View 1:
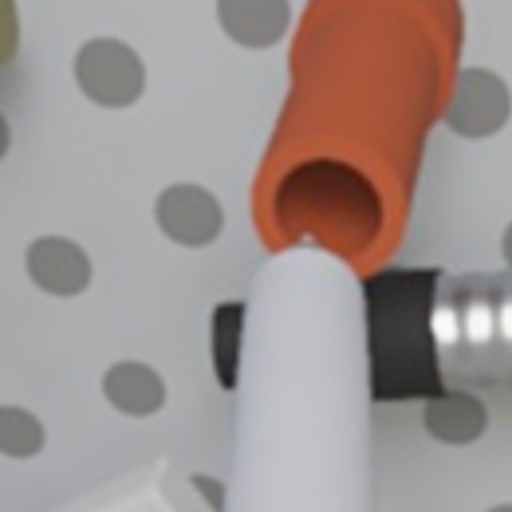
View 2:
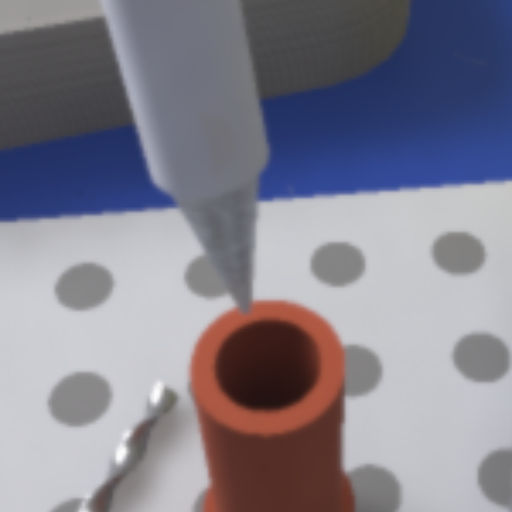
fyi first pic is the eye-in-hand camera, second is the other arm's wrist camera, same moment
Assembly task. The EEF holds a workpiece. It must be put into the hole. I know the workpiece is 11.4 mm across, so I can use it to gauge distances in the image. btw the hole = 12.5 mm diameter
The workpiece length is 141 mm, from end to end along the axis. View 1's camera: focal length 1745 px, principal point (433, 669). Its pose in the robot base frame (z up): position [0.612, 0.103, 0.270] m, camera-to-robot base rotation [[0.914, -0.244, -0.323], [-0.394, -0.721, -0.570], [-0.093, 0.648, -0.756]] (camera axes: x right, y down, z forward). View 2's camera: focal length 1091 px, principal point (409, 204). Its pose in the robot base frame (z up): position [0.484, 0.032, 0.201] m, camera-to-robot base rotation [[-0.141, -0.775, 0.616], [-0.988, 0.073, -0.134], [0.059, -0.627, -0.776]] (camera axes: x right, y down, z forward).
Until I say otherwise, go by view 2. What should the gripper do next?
Swing the workpiece's back end 5° right and 12° toward the camera, pivoting on its leading end. Shift the workpiece 1.9 mm right. Then push it straight in.
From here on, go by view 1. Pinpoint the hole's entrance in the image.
(328, 210)
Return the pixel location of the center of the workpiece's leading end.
(307, 242)
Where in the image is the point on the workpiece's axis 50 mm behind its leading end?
(302, 424)
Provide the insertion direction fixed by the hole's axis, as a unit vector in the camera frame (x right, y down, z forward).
[0.09, -0.65, 0.76]
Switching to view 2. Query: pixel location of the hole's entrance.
(268, 364)
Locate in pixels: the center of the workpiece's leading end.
(245, 310)
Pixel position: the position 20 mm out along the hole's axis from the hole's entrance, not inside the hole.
(260, 263)
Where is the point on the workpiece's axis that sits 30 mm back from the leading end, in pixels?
(190, 79)
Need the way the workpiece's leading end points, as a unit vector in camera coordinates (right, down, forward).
[0.07, 0.76, 0.65]
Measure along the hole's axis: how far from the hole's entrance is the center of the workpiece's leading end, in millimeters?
11.4 mm
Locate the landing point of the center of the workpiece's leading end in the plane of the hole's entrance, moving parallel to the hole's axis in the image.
(251, 364)
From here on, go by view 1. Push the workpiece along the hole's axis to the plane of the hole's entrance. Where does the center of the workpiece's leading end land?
(322, 195)
